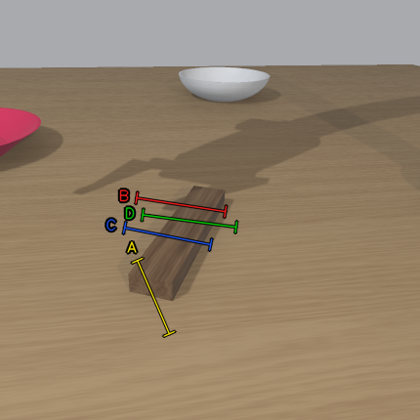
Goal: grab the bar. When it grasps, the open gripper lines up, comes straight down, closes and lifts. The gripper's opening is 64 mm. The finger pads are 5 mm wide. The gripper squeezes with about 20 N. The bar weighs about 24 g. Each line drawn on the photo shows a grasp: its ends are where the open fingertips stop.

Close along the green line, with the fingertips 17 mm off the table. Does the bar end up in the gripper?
No
